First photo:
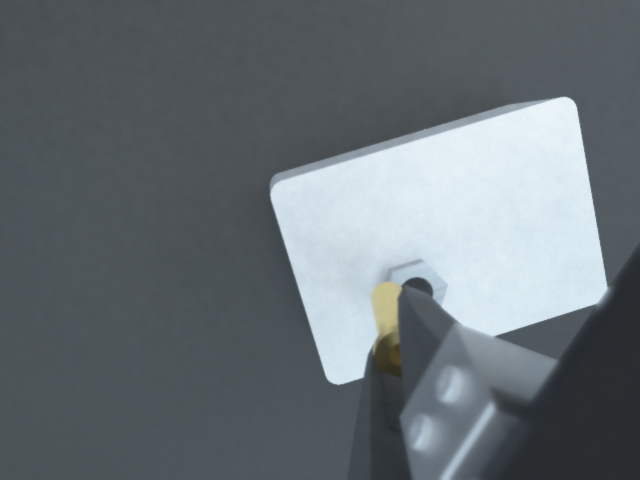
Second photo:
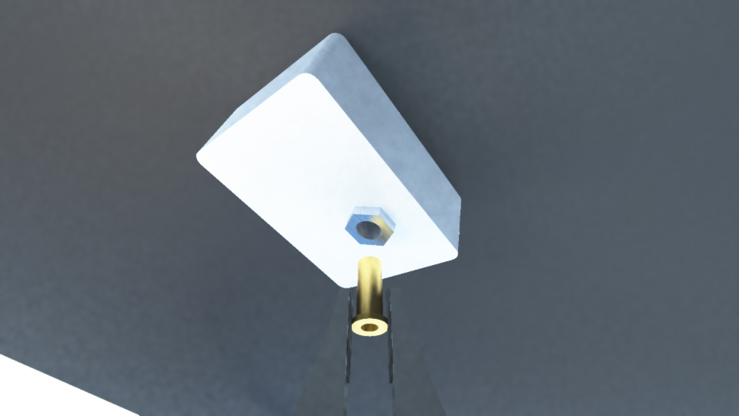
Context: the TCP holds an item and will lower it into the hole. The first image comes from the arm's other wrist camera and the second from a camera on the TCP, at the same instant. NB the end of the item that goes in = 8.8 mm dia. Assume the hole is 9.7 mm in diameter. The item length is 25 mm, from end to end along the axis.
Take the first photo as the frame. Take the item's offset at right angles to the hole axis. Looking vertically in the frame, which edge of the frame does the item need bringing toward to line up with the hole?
The bottom edge
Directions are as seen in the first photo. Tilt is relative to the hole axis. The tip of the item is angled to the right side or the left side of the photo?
It is angled to the right side.
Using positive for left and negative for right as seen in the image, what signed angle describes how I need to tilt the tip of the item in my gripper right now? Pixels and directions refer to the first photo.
6°
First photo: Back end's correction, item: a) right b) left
a
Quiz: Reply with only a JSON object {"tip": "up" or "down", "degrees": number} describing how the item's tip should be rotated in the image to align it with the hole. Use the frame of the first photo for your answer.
{"tip": "down", "degrees": 11}
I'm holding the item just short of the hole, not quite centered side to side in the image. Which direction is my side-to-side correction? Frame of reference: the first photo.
Rightward.
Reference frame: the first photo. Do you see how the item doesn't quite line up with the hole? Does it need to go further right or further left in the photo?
It needs to go further right.
